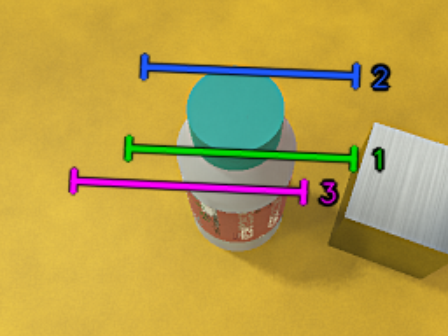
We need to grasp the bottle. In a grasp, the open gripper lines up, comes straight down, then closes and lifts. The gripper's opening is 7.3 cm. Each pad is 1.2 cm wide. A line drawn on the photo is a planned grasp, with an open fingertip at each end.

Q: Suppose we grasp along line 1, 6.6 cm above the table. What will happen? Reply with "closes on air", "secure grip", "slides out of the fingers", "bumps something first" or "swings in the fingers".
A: secure grip
